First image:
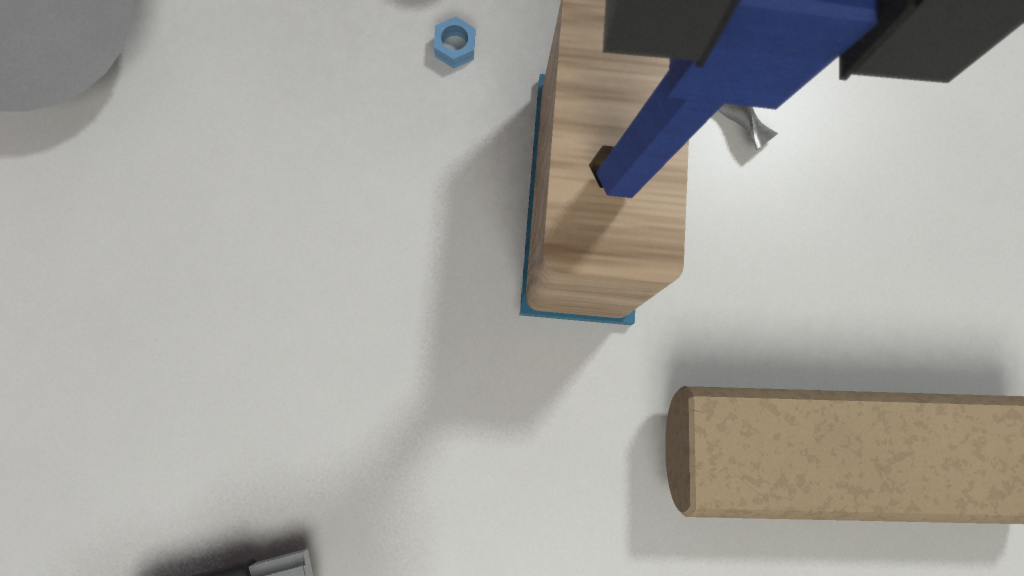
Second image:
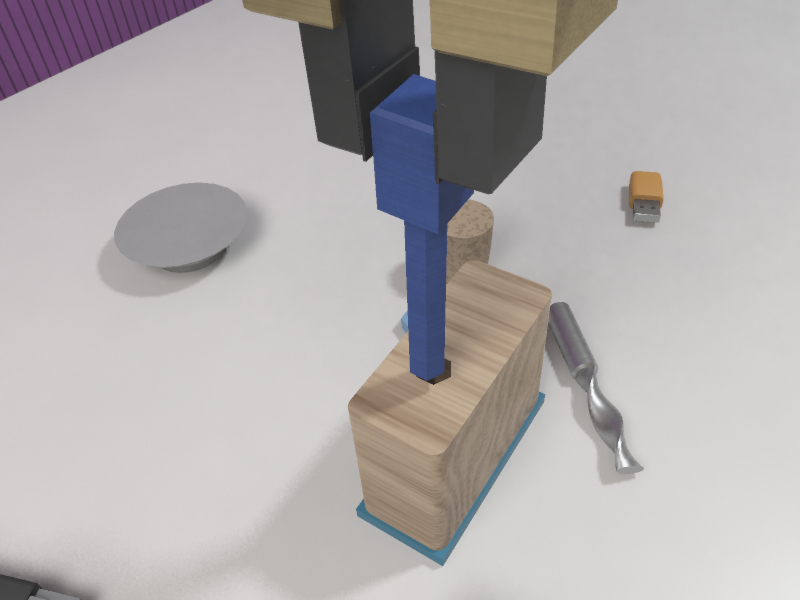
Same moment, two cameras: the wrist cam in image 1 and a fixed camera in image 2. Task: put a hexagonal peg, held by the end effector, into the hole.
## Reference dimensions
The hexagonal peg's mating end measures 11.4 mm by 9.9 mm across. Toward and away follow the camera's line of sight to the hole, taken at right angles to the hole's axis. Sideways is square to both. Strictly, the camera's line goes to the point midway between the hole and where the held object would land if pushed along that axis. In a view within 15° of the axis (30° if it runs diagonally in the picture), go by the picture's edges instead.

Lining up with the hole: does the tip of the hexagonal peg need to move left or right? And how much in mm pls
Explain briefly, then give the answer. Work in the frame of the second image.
Lower end at (427, 365), hole at (433, 369)
Gap along the axis ≈ 6.4 mm
Pushed straight in, it lands at (427, 379)
Its miss has a component of 6.3 px left
Scale that way ≈ 3.34 px/mm
Offset = 6.3 / 3.34 = 1.9 mm
Answer: 1.9 mm right
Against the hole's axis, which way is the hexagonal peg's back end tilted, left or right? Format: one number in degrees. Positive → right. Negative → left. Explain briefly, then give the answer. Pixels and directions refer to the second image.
Lower end at (427, 365)
50 mm back along its center line: (426, 241)
If it were straight, that would be at (421, 234)
The difference has a component of 4.3 px right
At about 4.15 px/mm, that's 4.3 / 4.15 = 1.0 mm
Its back end leans asin(1.0 / 50) = 1° that way, so its lower end points left
Answer: +1
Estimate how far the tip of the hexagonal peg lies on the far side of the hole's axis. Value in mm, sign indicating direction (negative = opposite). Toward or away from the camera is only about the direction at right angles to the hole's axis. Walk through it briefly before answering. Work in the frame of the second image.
The second image: lower end at (427, 365), hole at (433, 369)
The first image: lower end at (620, 176), hole at (614, 167)
Let g be the gap along the axis, d the offset away from the second image's camera, and s the offset to the right in the second image
s ≈ -1.9 mm
In the second image it looks 1.1 mm out along the axis: 0.63 g + 0.78 d + 0.01 s = 1.1
In the first image it looks 2.2 mm across the axis (right is positive): -0.84 d + 0.55 s = 2.2
Solving: g = 6.6 mm, d = -3.9 mm
Answer: -3.9
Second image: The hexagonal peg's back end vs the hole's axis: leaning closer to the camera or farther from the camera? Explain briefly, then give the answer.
Lower end at (427, 365)
50 mm back along its center line: (426, 241)
If it were straight, that would be at (421, 234)
The difference has a component of 7.4 px closer to the camera
At about 2.7 px/mm, that's 7.4 / 2.7 = 2.7 mm
Its back end leans asin(2.7 / 50) = 3° that way, so its lower end points farther from the camera
Answer: closer
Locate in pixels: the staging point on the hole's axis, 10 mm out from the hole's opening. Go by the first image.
(622, 152)
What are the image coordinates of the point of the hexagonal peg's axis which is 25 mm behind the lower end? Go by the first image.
(651, 138)
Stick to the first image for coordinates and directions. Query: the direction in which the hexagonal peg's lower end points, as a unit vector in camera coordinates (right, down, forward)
[-0.10, 0.14, 0.98]
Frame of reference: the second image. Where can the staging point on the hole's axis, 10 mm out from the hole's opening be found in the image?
(433, 347)
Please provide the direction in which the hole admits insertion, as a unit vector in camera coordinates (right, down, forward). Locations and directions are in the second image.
[0.05, 0.70, 0.71]
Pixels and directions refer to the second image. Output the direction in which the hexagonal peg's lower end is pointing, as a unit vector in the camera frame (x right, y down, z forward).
[0.03, 0.66, 0.75]
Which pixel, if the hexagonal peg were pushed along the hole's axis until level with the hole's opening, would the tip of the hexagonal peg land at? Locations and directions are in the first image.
(615, 185)
